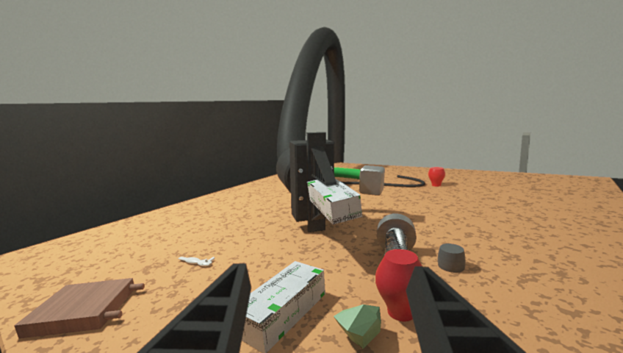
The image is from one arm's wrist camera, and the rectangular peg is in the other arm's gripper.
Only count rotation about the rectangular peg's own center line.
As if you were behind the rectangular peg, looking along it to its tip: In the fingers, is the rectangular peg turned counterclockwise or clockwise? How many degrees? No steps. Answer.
clockwise, 8 deg
